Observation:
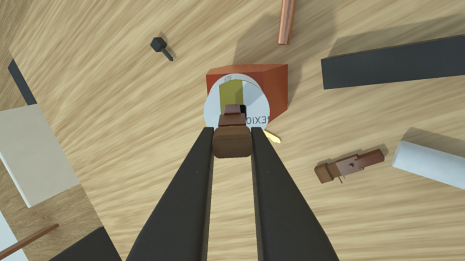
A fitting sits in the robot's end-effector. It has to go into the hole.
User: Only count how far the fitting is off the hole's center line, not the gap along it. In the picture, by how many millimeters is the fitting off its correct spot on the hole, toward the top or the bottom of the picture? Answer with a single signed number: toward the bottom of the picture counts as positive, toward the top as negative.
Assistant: -3.4 mm

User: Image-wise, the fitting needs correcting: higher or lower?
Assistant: Lower

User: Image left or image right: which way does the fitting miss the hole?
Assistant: Image left

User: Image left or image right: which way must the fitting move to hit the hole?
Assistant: Image right

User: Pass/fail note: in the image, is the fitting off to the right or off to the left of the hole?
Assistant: Off to the left
